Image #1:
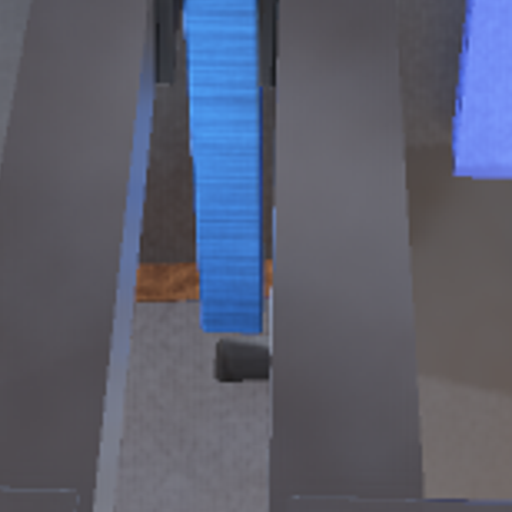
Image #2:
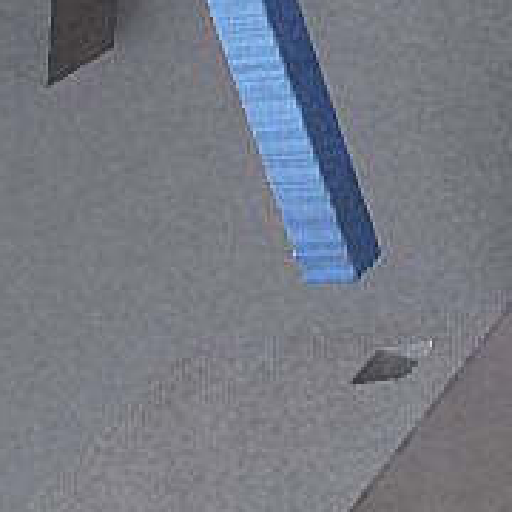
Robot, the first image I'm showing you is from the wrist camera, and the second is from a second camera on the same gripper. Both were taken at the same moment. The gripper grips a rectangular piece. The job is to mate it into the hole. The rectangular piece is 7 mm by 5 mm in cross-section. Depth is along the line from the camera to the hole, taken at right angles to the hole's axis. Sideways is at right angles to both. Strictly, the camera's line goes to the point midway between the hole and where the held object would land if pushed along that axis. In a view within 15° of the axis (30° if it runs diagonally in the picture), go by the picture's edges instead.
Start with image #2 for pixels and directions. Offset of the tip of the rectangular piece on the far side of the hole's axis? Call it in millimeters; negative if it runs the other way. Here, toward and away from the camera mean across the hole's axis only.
-0.6

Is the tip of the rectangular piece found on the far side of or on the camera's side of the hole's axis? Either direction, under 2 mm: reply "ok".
ok

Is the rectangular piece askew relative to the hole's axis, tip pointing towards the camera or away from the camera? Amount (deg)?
away, 7 degrees

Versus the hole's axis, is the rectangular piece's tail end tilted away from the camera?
no

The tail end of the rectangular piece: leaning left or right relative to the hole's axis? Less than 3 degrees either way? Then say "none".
right

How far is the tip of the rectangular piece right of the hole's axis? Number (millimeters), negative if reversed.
-0.7

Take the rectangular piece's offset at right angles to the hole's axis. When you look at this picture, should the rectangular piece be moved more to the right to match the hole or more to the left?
right
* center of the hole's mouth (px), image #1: [247, 358]
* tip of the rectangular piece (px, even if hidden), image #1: [233, 315]
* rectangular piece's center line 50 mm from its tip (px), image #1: [224, 62]
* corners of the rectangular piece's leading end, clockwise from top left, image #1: [208, 298], [259, 300], [258, 332], [206, 330]
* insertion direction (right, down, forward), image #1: [0.13, 0.70, 0.70]
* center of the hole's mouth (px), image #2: [391, 363]
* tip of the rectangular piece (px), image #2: [344, 270]
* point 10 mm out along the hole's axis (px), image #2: [356, 279]
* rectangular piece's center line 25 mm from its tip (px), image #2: [270, 53]
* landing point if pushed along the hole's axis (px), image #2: [386, 368]
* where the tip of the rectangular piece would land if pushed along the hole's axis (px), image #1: [246, 365]

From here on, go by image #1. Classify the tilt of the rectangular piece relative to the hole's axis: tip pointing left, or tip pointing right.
left

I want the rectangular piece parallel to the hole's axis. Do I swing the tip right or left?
right
